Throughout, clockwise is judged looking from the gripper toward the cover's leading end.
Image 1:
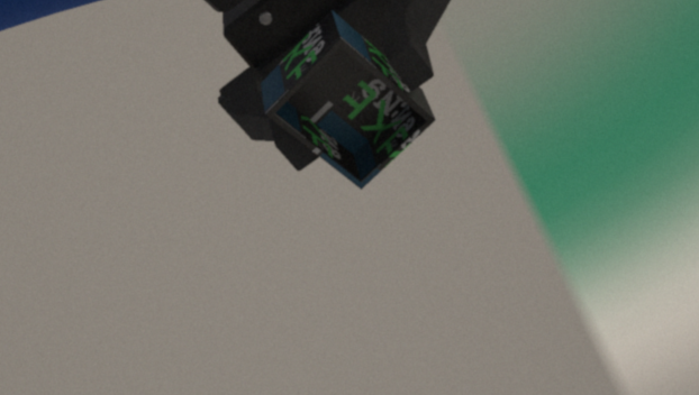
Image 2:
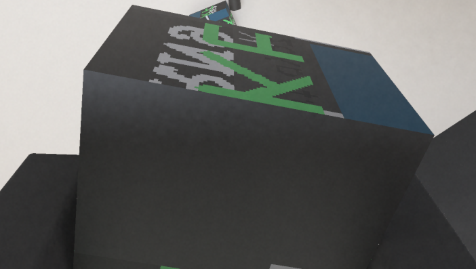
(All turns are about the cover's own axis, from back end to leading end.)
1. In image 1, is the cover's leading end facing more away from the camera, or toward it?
Toward
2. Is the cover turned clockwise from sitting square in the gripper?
Yes
